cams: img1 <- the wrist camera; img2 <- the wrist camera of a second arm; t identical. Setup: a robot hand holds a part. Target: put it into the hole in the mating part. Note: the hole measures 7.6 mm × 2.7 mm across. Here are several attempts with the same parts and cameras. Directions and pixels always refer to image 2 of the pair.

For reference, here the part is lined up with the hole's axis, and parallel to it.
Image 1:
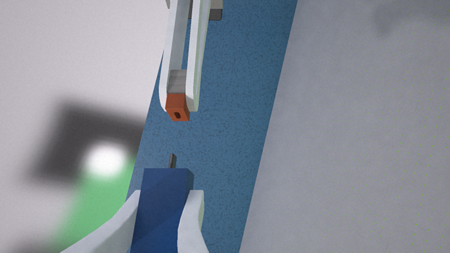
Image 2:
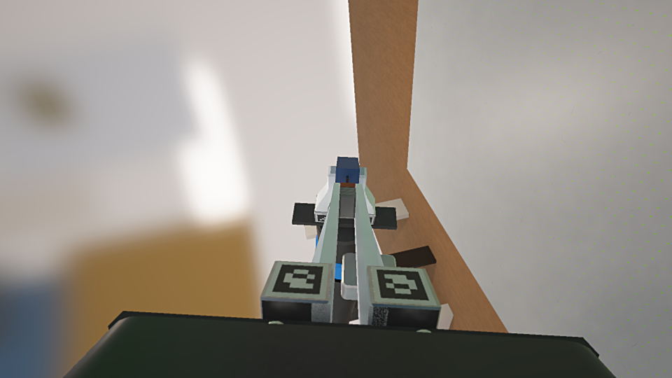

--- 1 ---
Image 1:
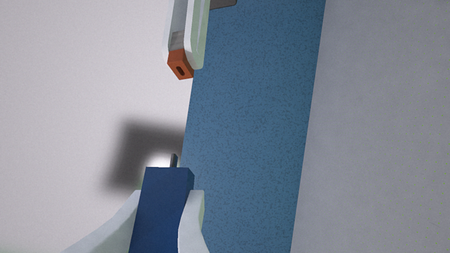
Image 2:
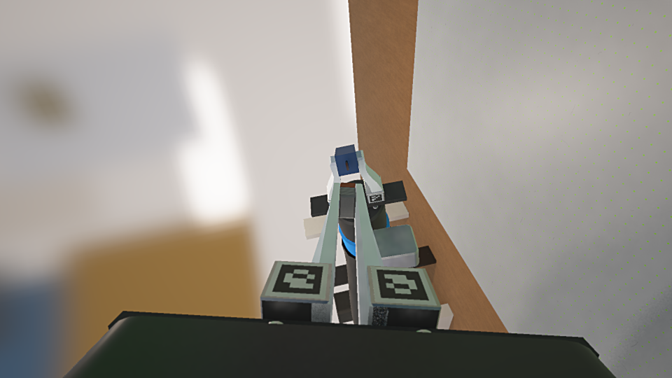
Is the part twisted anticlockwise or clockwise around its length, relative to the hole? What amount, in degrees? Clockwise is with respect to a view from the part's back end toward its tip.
14° clockwise
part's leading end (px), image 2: [347, 166]
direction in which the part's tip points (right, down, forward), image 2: [-0.03, 0.32, -0.95]
